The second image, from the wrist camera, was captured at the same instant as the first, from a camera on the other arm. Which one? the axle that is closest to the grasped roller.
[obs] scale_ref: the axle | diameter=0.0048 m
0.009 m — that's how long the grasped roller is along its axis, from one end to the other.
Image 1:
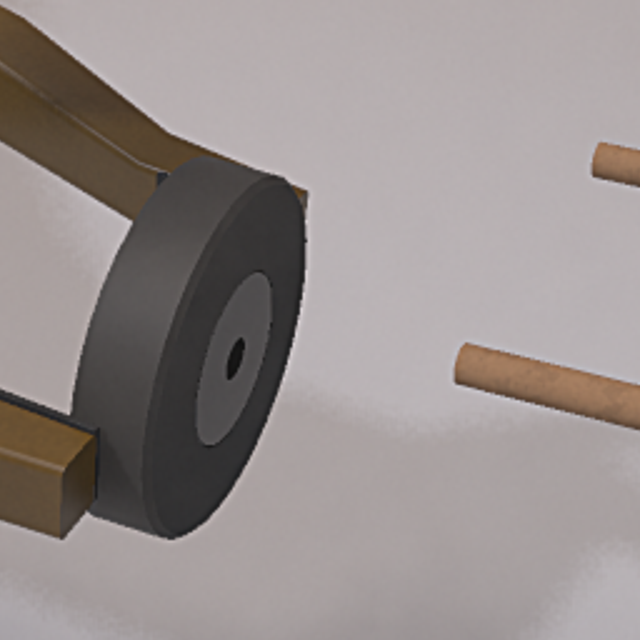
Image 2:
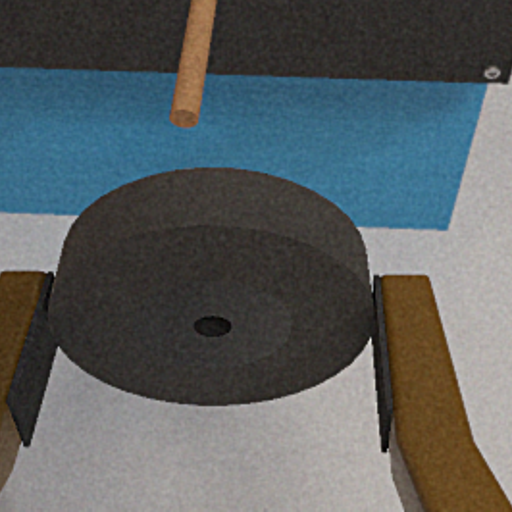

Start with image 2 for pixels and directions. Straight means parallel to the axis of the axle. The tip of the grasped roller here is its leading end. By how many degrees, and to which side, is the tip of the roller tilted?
2.6° to the left
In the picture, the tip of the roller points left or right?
left
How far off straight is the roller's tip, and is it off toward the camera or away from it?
6.5°, away from the camera
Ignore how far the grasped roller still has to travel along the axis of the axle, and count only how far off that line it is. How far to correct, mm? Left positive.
7.9 mm
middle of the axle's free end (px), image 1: (461, 363)
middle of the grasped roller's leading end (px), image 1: (235, 358)
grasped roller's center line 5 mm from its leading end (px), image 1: (194, 346)
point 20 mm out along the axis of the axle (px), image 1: (301, 323)
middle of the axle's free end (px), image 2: (183, 118)
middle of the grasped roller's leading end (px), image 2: (216, 263)
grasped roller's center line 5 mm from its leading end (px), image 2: (214, 297)
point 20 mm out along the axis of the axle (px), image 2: (164, 230)
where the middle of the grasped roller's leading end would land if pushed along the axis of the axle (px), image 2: (231, 123)
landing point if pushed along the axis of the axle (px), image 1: (433, 410)
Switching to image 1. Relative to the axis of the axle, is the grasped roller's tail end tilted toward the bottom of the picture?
no
